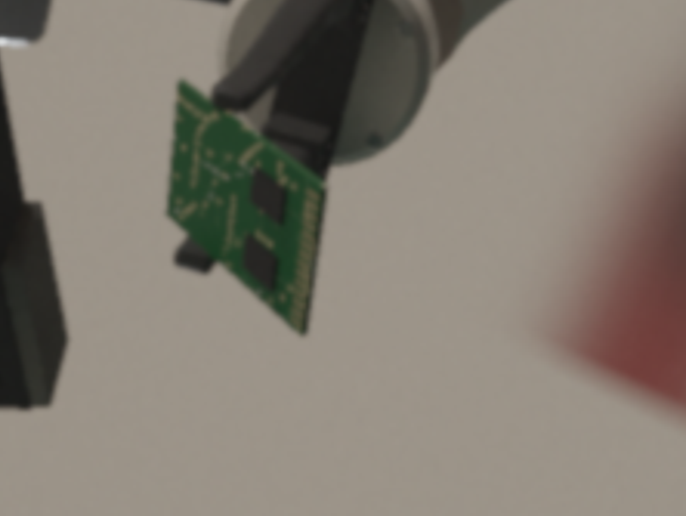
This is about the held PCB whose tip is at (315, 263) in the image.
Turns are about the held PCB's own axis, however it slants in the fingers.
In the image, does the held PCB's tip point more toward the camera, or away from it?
toward

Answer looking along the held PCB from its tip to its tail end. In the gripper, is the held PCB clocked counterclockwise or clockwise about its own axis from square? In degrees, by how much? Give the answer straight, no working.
9 degrees counterclockwise

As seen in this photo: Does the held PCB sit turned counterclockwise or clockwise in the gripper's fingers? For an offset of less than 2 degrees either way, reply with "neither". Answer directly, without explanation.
counterclockwise
